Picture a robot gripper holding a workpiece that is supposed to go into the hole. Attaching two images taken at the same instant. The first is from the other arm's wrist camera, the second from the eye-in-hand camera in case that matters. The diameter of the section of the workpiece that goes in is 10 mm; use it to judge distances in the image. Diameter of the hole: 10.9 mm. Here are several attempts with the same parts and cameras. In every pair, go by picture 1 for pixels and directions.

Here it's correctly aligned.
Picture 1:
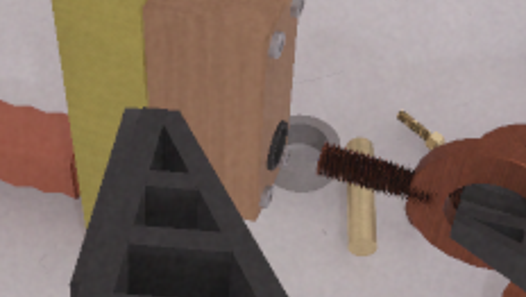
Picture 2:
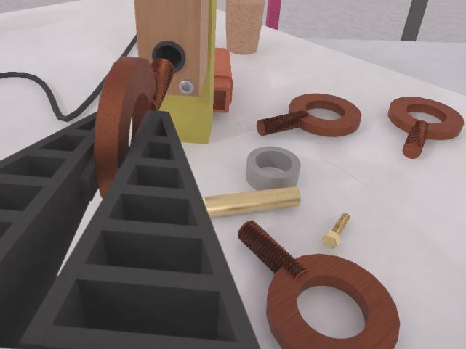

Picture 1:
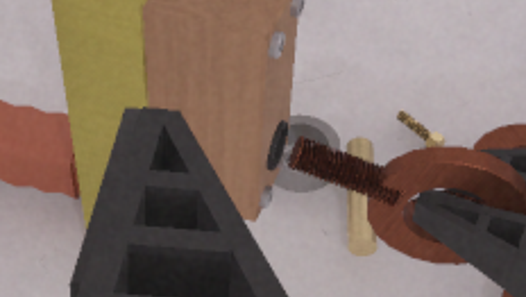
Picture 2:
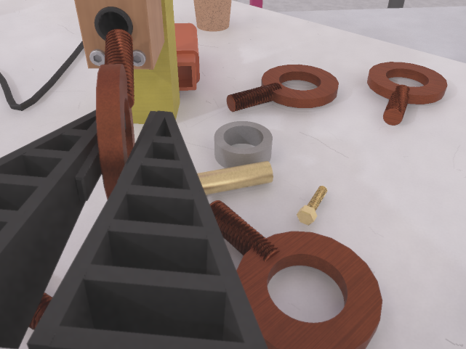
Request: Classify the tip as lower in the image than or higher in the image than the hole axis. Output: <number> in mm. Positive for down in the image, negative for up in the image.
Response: 0.3
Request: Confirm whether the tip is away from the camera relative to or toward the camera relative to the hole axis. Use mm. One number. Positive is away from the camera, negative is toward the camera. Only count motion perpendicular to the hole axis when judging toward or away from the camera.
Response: 4.3
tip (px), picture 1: [294, 151]

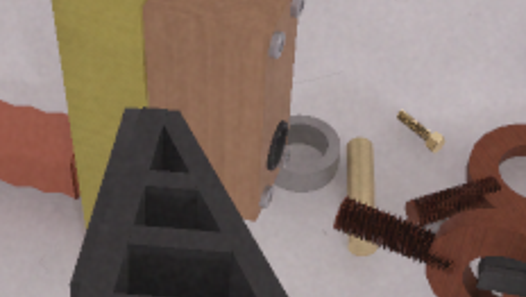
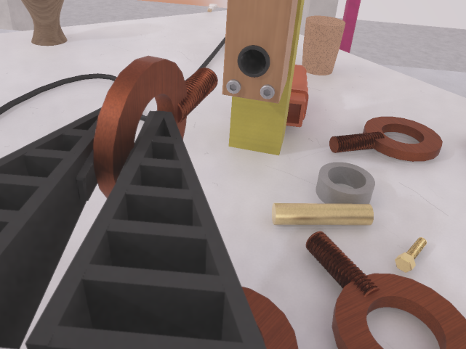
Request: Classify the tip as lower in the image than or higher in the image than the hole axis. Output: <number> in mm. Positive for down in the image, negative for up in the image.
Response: 12.2
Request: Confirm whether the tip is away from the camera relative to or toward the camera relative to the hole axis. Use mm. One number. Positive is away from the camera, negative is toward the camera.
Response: -7.6
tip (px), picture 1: [340, 212]

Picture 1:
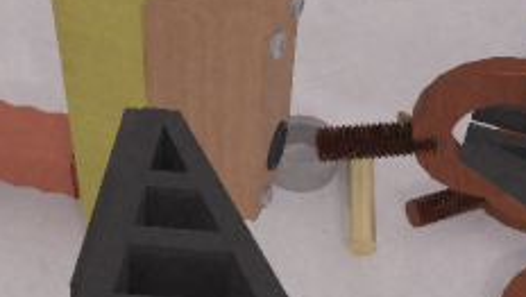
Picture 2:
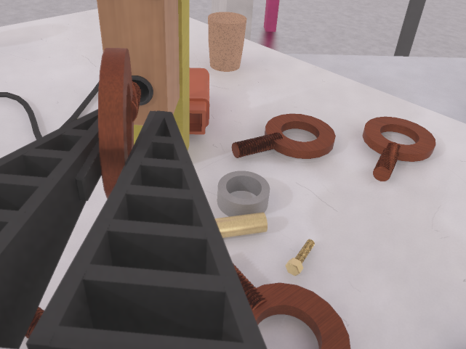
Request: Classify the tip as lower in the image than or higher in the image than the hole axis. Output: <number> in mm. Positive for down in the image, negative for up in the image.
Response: -3.3
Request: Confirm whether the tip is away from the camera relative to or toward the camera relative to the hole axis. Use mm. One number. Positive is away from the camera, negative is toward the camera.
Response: -3.8
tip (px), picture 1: [318, 144]
